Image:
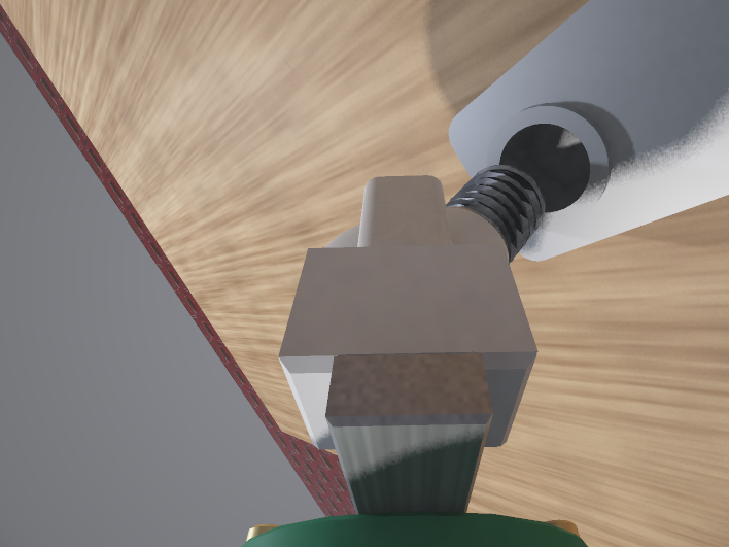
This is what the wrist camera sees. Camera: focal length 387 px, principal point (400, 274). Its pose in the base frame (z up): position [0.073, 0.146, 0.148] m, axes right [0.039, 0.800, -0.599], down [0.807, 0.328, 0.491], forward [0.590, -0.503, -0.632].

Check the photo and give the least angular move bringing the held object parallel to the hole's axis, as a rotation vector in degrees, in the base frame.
[-1, -10, 0]
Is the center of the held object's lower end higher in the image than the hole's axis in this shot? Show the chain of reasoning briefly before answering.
Leading end at (507, 199), hole at (541, 170)
Gap along the axis ≈ 4.2 mm
Pushed straight in, it lands at (512, 195)
Its miss has a component of 31.1 px down in the image
Scale that way ≈ 3.05 px/mm
Offset = 31.1 / 3.05 = 10.2 mm
So: no
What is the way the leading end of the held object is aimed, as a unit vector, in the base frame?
[-0.17, 0.01, -0.99]
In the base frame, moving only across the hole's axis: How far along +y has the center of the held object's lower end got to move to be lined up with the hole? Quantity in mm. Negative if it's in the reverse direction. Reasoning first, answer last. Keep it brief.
Move right ≈ 7.3 mm, along [0.05, 1.00, 0.00]
Move down in the image ≈ -10.2 mm, along [1.00, -0.05, 0.00]
y: 7.3 × 1.0 + -10.2 × -0.05 = 7.8 mm
So: +7.8
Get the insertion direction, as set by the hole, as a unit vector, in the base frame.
[0.00, 0.00, -1.00]
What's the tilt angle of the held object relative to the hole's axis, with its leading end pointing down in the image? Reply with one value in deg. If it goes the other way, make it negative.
-10
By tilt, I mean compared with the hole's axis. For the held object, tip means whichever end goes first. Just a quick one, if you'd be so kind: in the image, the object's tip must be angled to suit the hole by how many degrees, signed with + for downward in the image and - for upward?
+10°
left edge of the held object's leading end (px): (474, 189)
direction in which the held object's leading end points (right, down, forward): [0.59, -0.62, 0.52]
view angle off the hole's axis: 26°
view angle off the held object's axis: 41°
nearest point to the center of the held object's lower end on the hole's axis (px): (536, 175)
